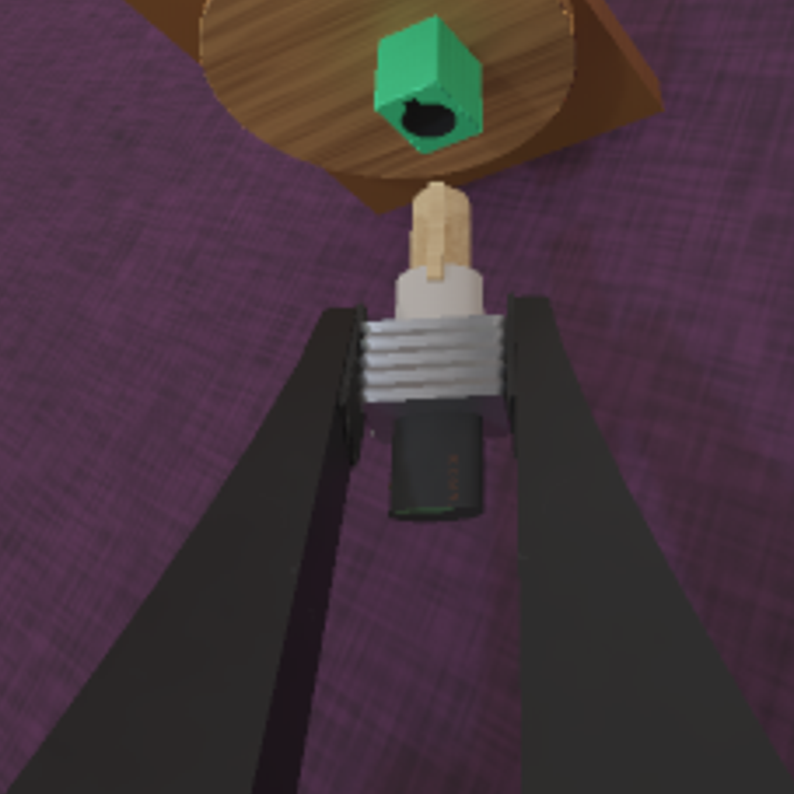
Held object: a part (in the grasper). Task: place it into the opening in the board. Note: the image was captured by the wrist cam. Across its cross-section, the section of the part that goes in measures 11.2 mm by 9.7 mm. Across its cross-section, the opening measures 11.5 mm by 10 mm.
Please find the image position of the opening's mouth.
(428, 120)
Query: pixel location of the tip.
(441, 202)
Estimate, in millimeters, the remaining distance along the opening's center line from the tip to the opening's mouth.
14.8 mm
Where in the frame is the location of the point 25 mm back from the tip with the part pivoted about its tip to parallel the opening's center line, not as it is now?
(439, 338)
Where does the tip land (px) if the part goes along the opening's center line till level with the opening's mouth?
(442, 134)
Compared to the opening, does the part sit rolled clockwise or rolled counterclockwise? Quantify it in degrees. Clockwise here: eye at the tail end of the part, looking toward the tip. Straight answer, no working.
25° clockwise
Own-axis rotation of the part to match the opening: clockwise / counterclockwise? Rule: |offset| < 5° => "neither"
counterclockwise
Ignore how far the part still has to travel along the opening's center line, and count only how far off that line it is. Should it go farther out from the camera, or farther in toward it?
Farther in toward the camera, 3.9 mm.
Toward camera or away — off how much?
3.9 mm away from the camera.
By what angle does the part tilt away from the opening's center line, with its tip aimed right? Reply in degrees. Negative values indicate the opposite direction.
0
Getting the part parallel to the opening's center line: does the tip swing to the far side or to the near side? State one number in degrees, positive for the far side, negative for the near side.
0
